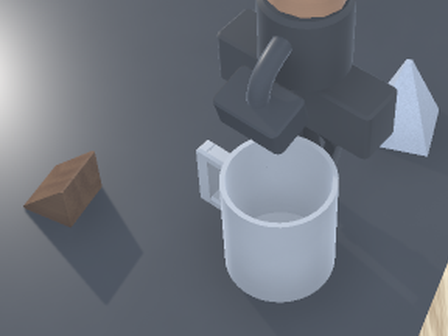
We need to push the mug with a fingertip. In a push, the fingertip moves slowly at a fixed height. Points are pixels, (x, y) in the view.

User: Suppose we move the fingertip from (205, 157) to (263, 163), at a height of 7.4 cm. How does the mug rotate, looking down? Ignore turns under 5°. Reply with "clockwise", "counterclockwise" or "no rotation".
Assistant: clockwise
